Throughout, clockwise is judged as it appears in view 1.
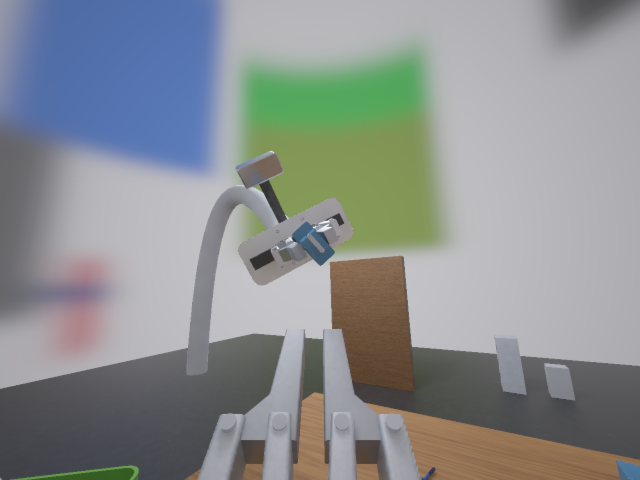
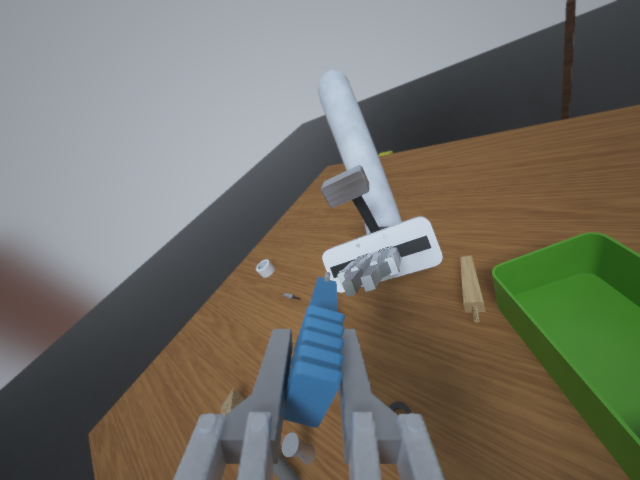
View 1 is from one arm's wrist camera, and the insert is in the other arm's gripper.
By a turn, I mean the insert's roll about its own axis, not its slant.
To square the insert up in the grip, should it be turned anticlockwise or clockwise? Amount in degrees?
14.7° clockwise

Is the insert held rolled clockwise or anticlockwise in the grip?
Anticlockwise
